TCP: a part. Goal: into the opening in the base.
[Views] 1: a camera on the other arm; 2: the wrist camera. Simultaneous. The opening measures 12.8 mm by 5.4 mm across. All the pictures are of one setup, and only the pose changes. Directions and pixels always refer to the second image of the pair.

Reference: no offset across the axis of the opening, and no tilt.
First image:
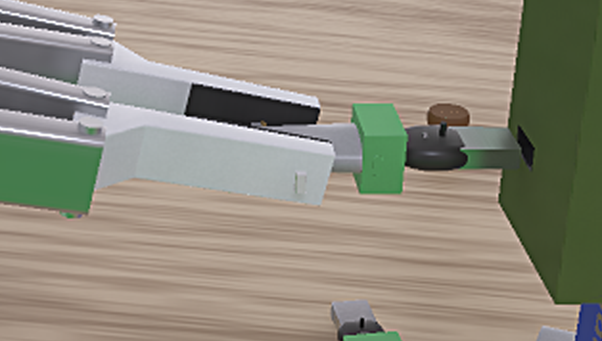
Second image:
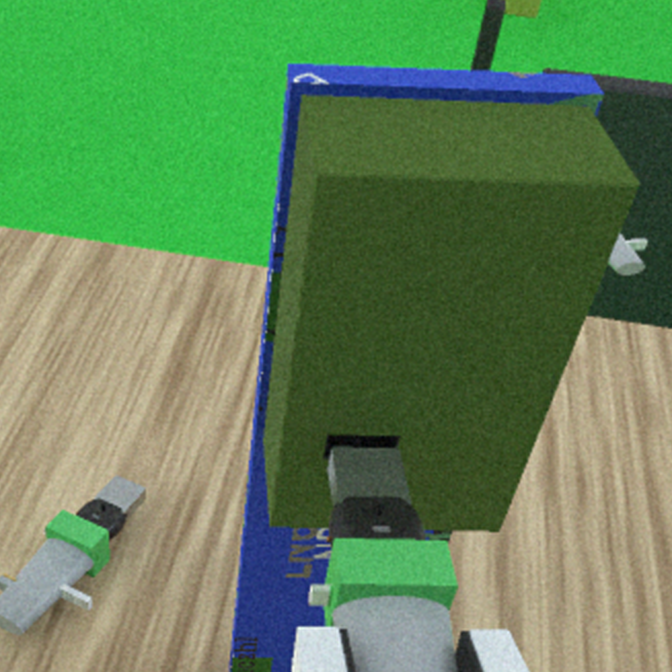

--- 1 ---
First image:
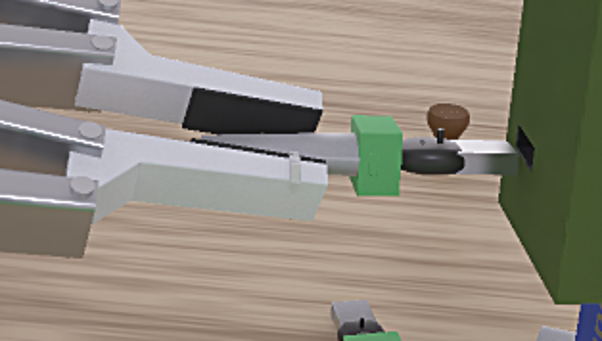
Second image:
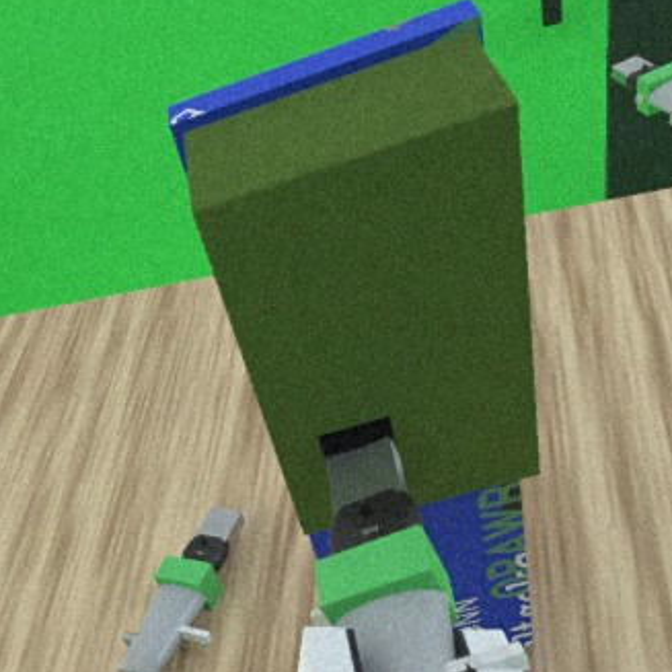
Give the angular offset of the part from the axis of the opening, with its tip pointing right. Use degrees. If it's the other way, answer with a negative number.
3
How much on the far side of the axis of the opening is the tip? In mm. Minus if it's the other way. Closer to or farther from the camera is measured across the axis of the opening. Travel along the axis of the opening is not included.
2.5
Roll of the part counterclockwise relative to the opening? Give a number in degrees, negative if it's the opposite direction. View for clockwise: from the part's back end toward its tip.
11
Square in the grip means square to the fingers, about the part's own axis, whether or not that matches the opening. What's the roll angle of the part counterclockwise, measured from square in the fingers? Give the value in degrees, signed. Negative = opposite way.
31
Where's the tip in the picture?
(362, 457)

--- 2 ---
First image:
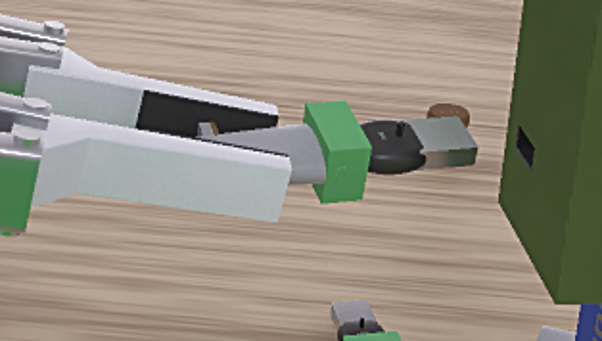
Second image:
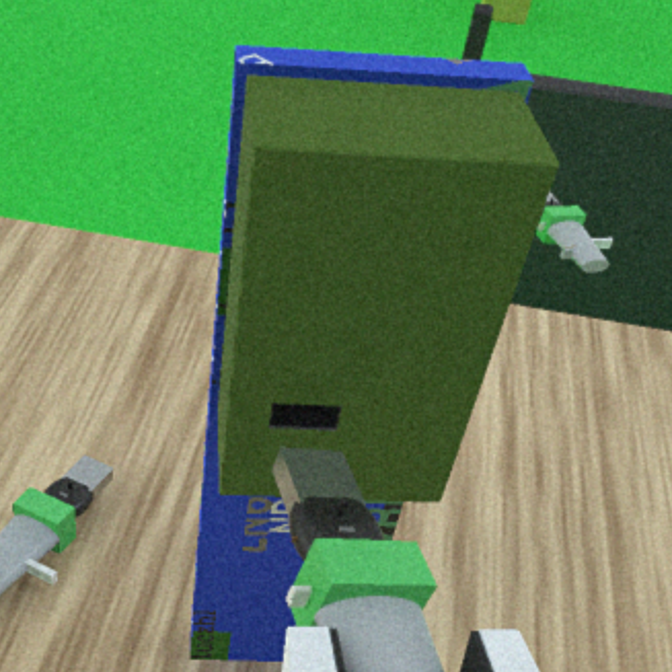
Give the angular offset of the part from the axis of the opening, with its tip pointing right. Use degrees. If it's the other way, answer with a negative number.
-11
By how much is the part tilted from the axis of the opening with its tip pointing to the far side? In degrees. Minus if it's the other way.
-2
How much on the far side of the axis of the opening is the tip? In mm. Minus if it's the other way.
-1.6
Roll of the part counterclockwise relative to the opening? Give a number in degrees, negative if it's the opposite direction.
-11
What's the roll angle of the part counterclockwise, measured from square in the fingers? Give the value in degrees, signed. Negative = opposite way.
-12
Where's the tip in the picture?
(306, 459)
